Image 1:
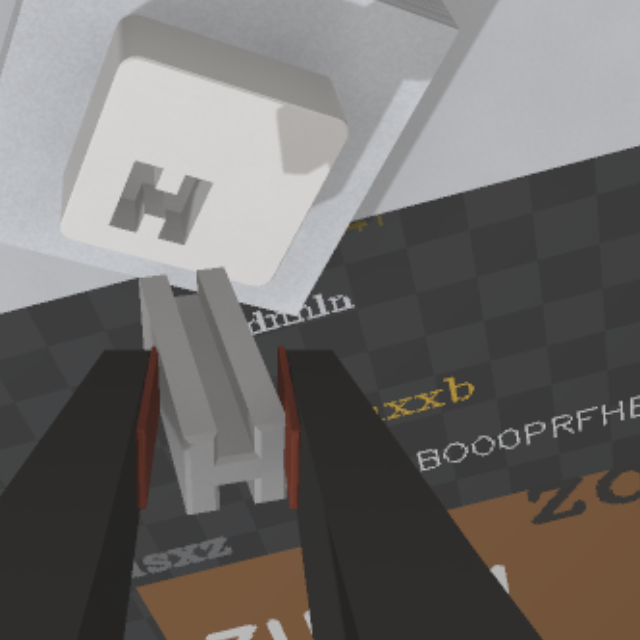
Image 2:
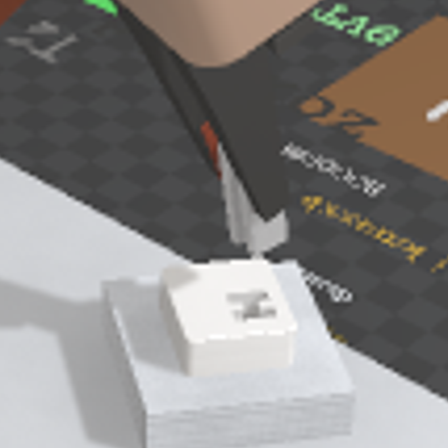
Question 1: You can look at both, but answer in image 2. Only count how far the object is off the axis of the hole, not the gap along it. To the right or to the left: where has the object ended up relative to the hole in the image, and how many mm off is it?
To the right, 1.2 mm
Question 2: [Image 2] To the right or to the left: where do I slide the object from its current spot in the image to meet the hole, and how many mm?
To the left, 1.2 mm
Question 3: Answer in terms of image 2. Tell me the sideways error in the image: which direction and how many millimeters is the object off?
Right, 1.2 mm
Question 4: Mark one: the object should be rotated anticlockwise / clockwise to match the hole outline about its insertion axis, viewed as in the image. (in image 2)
clockwise
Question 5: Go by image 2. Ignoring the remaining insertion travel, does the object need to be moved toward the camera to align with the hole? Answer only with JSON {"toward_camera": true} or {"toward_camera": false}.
{"toward_camera": true}
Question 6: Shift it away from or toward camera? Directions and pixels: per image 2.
Toward
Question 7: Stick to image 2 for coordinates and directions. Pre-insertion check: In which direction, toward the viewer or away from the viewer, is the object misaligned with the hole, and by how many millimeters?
Away from the viewer, 3.8 mm
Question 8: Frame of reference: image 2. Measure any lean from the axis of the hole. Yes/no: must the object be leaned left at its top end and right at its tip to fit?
no
